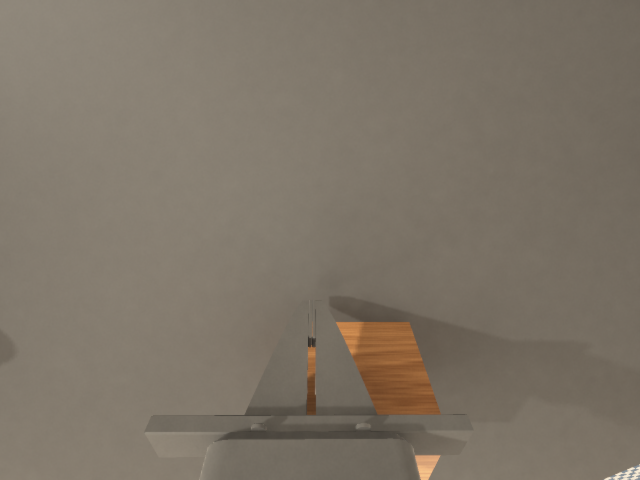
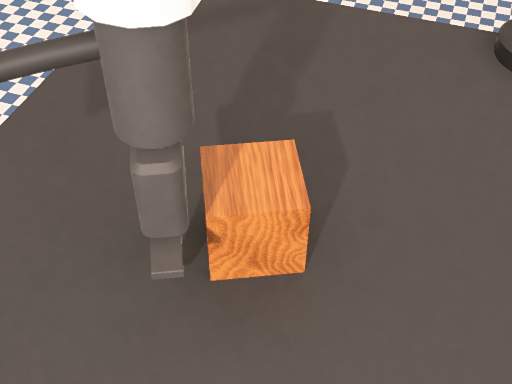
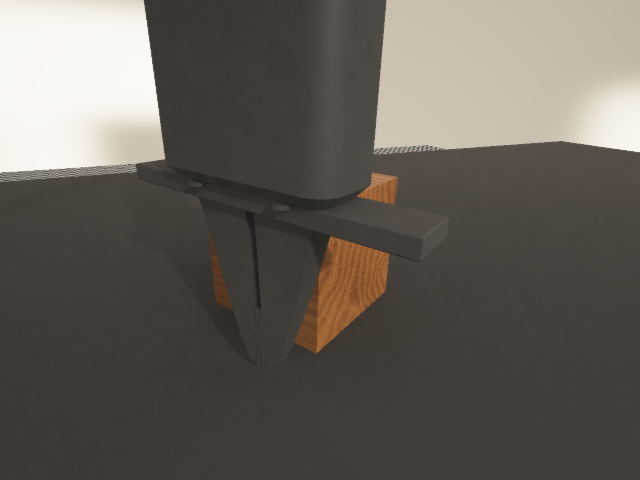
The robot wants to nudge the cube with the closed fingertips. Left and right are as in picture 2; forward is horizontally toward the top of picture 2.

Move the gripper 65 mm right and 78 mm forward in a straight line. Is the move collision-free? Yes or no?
No
